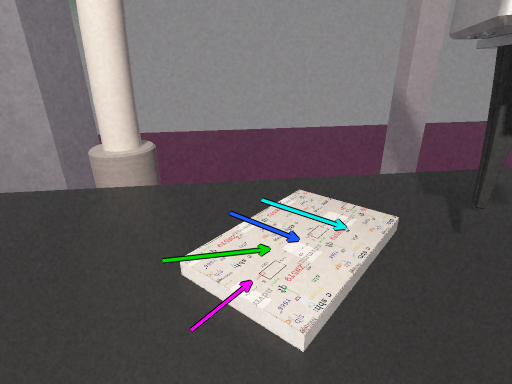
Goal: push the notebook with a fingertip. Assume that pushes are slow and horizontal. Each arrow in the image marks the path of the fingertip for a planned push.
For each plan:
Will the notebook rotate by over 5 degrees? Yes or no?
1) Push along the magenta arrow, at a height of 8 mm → No
